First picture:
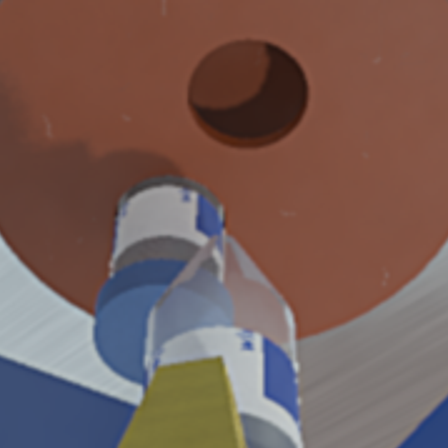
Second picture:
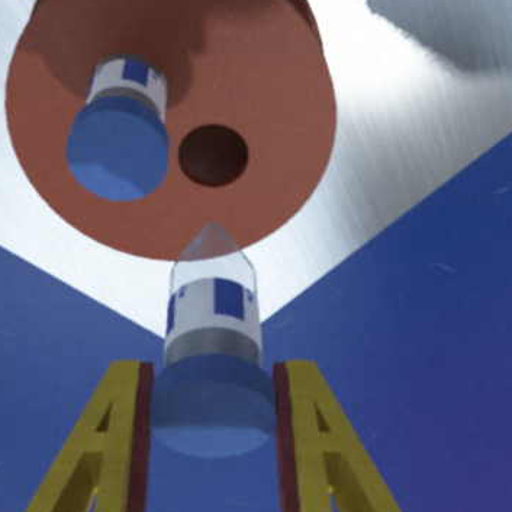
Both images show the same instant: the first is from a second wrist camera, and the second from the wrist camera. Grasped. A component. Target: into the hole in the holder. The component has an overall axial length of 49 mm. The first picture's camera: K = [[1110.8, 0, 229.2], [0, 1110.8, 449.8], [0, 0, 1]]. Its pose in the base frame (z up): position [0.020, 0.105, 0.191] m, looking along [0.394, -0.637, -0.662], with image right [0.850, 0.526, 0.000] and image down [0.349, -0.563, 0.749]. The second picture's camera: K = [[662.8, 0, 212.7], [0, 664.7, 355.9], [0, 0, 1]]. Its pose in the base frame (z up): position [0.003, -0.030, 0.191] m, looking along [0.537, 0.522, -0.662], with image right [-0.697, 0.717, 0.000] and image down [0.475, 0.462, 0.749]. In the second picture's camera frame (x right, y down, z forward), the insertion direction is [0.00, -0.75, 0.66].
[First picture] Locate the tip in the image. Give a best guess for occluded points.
[221, 248]
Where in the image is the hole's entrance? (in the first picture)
[248, 96]
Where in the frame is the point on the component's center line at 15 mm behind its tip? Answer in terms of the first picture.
[221, 329]
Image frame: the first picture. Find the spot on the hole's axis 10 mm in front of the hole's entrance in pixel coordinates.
[249, 135]
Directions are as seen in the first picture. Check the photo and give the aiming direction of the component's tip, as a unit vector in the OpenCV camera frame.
[0.00, -0.75, 0.66]
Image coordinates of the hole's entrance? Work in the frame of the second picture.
[213, 157]
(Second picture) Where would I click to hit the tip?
[213, 230]
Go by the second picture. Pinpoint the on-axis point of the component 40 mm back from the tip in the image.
[213, 379]
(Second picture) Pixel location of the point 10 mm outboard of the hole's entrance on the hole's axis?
[213, 180]
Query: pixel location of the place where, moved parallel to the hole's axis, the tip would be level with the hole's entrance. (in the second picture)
[213, 143]
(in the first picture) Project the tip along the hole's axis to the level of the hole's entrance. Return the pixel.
[222, 101]
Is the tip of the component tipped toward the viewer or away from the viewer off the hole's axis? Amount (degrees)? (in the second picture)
0.0 degrees
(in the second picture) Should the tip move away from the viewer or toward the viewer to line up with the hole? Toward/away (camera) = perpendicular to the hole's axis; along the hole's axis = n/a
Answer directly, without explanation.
Away
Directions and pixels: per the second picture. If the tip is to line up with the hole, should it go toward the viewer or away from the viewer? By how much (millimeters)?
Away, 3.8 mm
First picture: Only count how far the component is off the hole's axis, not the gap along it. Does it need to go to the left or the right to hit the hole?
right
